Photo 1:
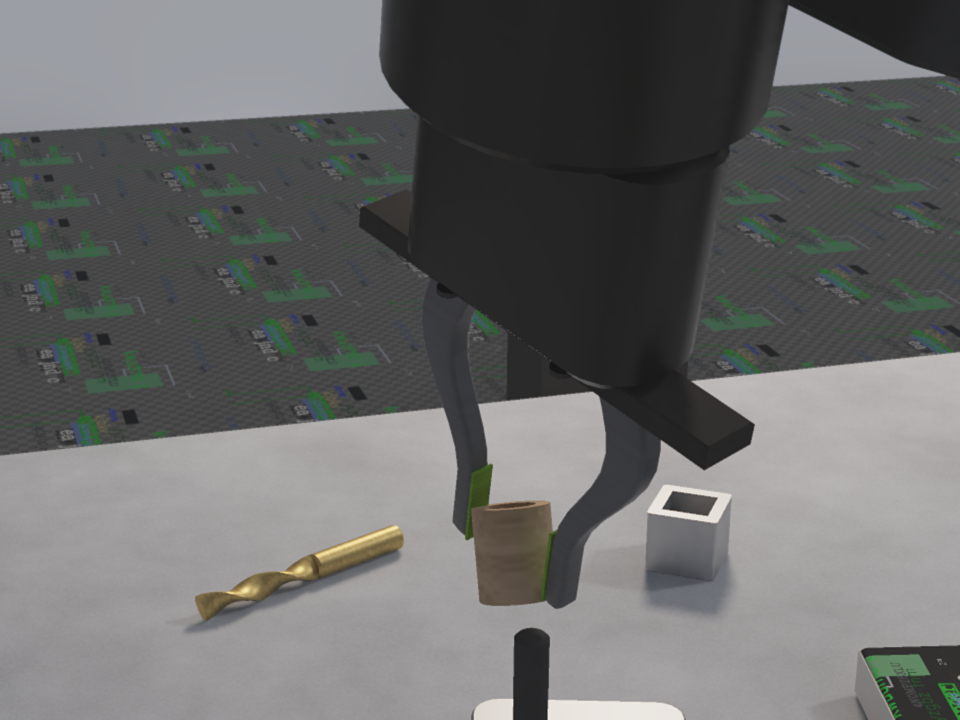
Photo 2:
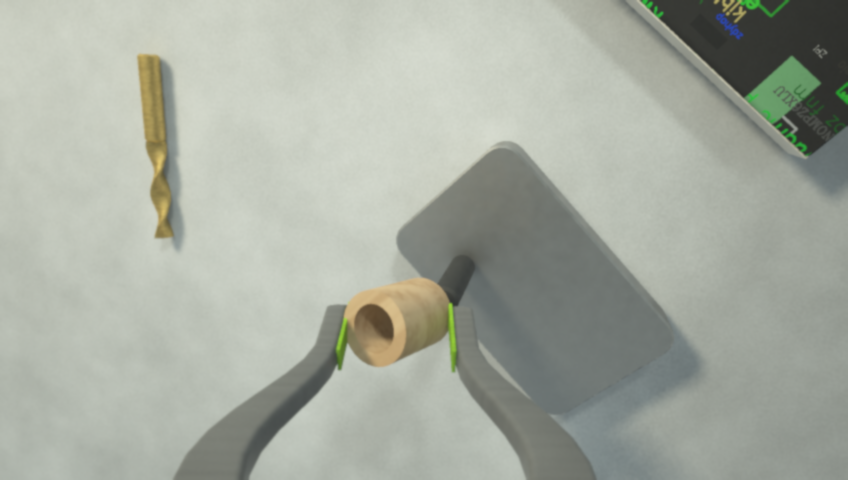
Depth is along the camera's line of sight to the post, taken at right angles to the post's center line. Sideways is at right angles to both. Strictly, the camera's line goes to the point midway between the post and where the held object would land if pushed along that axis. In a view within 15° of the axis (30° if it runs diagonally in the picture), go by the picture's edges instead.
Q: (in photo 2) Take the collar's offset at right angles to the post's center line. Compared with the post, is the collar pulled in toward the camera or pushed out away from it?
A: Pushed out

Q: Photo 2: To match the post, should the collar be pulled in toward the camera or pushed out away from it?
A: Pulled in

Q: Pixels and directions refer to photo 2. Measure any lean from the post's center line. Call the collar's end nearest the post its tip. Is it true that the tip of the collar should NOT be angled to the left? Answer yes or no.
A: no

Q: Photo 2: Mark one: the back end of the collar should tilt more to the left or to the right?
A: right

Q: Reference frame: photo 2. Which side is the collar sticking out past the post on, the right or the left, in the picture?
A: left
